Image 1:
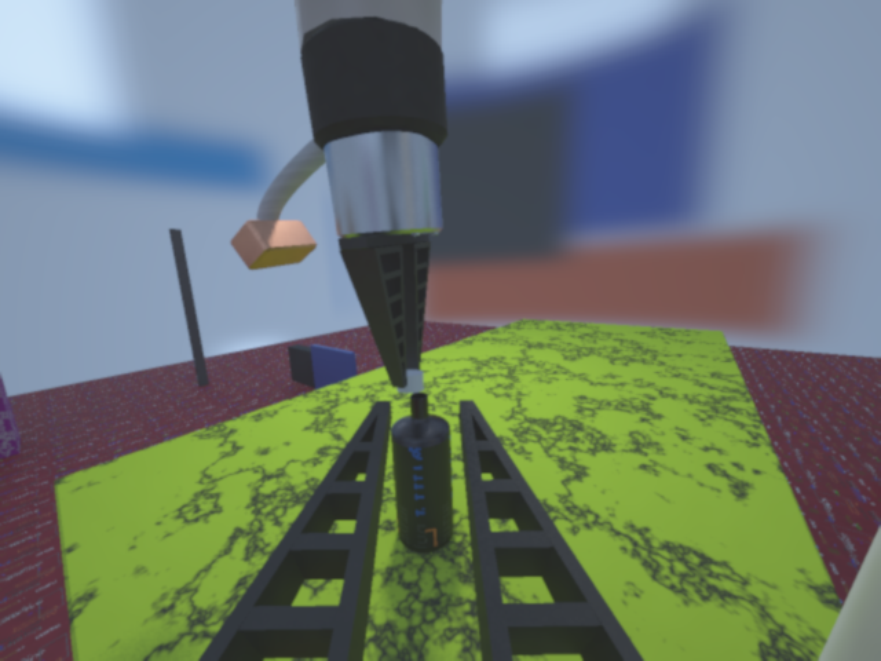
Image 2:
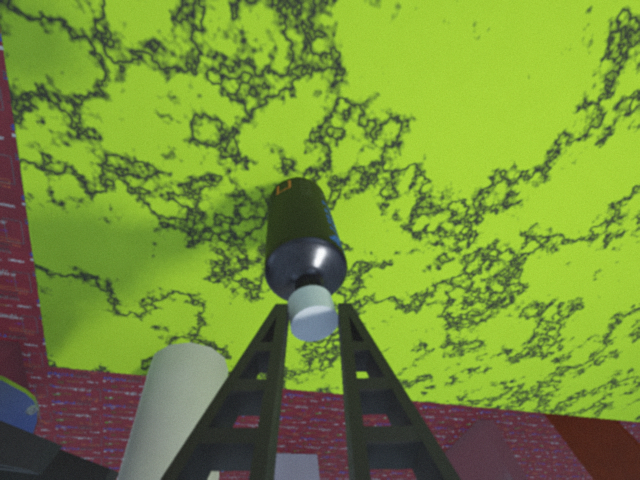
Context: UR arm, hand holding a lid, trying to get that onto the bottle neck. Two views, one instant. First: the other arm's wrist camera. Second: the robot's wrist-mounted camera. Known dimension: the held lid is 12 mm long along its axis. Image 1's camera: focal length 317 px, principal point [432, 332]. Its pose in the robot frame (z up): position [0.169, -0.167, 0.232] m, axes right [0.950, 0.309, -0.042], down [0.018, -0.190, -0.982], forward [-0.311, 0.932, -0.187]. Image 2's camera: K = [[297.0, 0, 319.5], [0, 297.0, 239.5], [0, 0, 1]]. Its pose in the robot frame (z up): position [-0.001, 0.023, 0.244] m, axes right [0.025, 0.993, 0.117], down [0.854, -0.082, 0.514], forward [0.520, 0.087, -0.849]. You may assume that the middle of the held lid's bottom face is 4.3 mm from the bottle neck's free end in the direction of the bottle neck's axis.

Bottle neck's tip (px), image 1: [418, 395]
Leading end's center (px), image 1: [410, 389]
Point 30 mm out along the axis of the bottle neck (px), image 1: [416, 354]
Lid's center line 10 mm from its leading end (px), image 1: [409, 375]
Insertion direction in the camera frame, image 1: [0.04, 0.98, 0.19]
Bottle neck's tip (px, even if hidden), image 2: [311, 305]
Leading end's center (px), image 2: [309, 302]
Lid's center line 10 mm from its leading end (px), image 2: [313, 320]
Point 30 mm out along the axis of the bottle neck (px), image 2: [318, 365]
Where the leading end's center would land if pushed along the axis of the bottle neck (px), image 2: [308, 295]
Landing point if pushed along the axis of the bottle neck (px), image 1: [410, 395]

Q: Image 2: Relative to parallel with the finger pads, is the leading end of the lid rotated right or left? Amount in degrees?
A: Left, 11 deg

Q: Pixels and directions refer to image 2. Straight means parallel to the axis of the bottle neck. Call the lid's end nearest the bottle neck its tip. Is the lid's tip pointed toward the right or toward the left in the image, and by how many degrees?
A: Toward the left, 5°

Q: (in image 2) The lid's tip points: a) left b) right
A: a

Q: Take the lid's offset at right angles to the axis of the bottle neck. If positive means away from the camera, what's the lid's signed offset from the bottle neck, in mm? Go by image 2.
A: -5.9 mm

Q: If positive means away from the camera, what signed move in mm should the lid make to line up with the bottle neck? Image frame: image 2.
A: +5.9 mm
